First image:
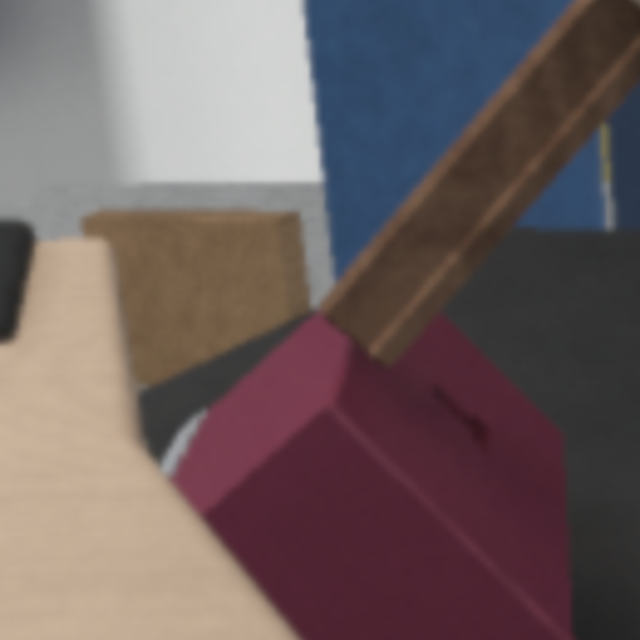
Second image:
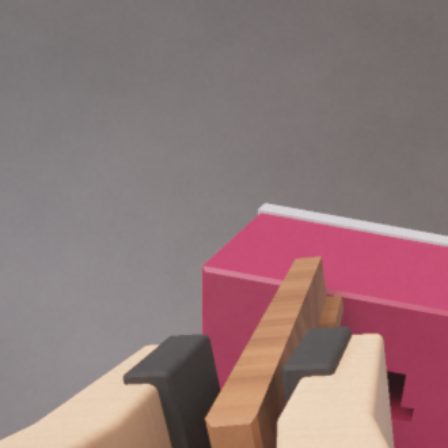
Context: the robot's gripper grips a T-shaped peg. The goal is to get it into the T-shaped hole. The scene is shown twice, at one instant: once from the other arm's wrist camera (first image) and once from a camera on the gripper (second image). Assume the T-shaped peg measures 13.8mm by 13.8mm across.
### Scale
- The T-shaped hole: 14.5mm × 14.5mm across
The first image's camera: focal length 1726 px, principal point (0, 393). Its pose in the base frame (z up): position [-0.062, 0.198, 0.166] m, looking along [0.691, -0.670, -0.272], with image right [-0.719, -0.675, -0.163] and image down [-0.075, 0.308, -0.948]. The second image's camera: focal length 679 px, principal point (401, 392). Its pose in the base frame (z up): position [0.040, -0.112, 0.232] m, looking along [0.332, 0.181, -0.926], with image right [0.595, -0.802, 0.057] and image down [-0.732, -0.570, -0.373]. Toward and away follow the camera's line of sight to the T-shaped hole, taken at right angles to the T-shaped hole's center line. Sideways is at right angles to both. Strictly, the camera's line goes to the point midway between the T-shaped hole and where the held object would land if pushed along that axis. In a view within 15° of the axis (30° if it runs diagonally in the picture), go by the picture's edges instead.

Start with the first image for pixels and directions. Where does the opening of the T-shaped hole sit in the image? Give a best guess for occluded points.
(461, 415)
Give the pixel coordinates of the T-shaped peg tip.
(349, 334)
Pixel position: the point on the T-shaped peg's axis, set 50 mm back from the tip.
(545, 105)
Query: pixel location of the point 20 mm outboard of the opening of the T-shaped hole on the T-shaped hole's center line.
(544, 345)
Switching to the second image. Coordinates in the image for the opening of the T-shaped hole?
(389, 395)
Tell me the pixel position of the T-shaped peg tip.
(312, 284)
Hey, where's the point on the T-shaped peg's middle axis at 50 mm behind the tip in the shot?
(285, 354)
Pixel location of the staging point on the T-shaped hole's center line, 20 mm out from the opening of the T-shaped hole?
(380, 434)
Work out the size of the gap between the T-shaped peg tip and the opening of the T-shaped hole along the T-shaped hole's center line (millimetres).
2.2 mm
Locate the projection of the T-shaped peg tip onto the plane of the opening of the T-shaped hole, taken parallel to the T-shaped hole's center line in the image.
(314, 281)
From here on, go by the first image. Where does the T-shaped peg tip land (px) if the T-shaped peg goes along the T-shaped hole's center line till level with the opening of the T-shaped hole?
(340, 343)
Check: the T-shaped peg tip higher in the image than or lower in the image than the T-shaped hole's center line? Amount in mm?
higher, 24.0 mm
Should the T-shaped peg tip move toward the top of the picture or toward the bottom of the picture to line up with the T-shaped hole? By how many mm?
down, 24.0 mm
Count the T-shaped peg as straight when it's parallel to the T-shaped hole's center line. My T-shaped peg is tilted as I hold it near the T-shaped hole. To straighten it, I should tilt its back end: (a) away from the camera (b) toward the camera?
b
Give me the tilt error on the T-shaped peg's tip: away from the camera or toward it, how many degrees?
Toward the camera, 4.7°
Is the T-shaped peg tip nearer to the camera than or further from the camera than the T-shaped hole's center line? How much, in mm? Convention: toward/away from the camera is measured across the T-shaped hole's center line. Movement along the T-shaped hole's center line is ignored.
nearer, 28.1 mm
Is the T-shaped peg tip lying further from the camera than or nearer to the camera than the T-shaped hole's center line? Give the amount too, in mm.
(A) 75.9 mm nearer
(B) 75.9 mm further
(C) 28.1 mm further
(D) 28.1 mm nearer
D
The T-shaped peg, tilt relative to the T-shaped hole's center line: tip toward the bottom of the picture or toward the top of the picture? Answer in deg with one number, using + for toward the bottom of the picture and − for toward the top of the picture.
7.6
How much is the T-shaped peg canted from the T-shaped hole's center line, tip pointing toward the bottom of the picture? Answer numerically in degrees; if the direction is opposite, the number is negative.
7.6
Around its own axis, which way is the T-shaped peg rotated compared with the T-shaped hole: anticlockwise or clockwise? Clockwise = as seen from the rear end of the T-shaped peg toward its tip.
anticlockwise
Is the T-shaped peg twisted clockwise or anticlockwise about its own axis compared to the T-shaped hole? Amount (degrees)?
anticlockwise, 14.0 deg
